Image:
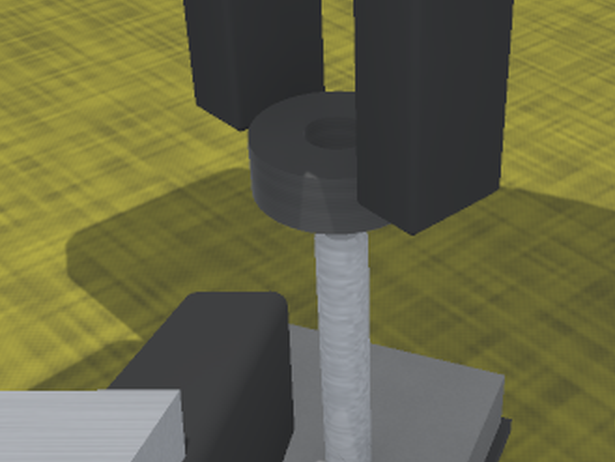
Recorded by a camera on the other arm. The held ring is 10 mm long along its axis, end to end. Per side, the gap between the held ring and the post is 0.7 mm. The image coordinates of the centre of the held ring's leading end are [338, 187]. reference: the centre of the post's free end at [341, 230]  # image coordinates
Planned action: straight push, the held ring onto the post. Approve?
Yes. It's lined up and straight, so push it straight on.
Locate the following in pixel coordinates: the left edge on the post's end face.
[323, 230]
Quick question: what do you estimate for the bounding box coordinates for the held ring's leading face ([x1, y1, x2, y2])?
[252, 144, 423, 235]
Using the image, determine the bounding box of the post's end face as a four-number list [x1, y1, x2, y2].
[323, 220, 359, 240]
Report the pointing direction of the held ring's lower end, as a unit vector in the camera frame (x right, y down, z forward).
[-0.02, 0.77, 0.64]
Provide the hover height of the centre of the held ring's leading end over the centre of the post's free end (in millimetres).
8.3 mm
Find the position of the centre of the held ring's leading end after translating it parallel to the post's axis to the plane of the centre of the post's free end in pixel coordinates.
[339, 231]
